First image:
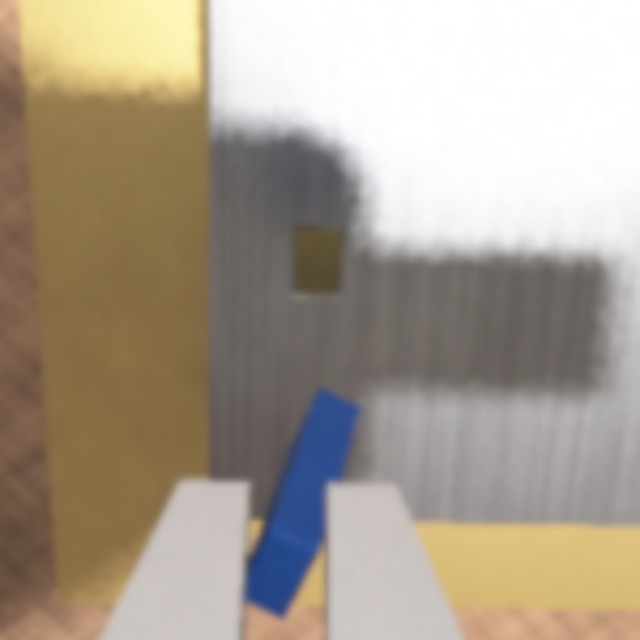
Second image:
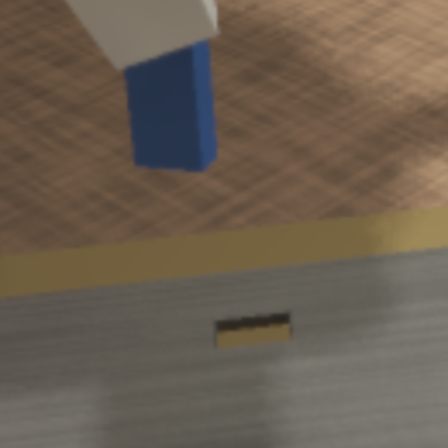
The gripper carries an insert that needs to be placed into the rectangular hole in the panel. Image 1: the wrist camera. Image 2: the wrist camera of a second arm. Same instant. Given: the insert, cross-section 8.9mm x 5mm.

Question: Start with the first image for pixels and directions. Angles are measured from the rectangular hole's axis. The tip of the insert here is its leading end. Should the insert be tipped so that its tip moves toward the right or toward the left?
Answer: Its tip should move toward the left.
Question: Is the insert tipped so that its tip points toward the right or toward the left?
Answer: Its tip points toward the right.
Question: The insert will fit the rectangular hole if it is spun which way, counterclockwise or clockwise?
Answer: counterclockwise
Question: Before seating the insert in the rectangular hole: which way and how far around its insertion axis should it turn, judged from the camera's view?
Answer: counterclockwise 21°
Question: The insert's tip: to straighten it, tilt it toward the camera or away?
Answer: Toward, by 5°.
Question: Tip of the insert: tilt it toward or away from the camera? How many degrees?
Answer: Toward, 5°
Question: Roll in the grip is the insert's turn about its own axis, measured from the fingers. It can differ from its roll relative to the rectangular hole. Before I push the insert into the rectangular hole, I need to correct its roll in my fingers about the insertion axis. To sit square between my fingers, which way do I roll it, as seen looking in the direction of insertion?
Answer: Counterclockwise
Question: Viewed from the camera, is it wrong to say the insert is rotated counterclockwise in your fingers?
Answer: Yes
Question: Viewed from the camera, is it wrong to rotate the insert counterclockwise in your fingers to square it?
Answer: No
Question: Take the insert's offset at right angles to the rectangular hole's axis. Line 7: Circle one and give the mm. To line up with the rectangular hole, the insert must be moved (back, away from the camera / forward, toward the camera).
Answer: Forward, toward the camera, 5.8 mm
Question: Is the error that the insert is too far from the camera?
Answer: Yes
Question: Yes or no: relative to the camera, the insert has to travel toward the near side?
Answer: Yes
